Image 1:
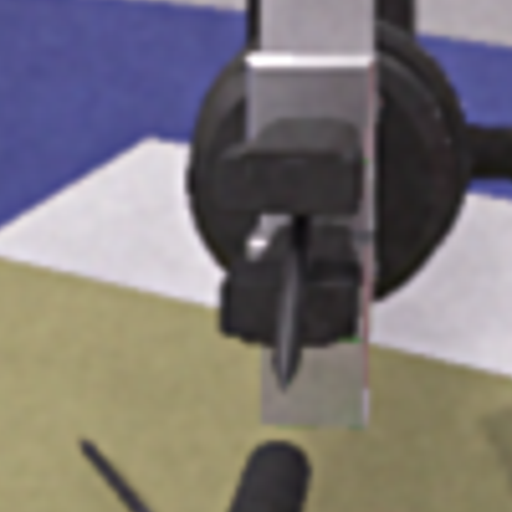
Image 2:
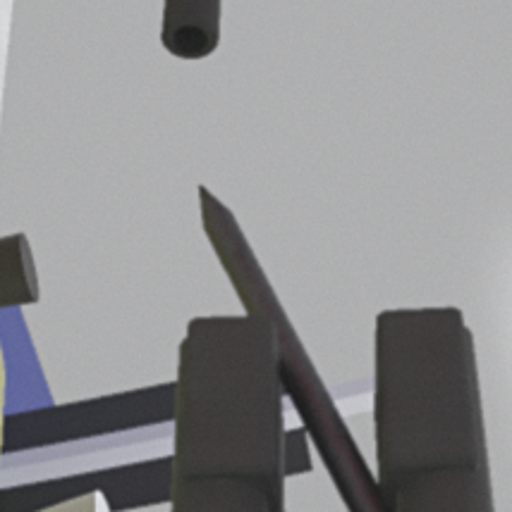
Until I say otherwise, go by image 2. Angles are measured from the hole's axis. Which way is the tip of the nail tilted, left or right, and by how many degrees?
Left, 23 degrees
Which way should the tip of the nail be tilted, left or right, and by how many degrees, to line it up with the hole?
Right, 23 degrees
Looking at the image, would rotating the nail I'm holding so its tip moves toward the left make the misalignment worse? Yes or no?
Yes
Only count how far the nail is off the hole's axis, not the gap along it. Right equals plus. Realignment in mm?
-2 mm
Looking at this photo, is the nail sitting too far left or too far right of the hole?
It's sitting too far right.
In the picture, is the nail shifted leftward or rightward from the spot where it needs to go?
It's shifted rightward.
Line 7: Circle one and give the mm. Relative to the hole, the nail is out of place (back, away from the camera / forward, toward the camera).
Back, away from the camera, 2 mm
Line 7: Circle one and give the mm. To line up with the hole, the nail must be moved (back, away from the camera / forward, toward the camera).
Forward, toward the camera, 2 mm
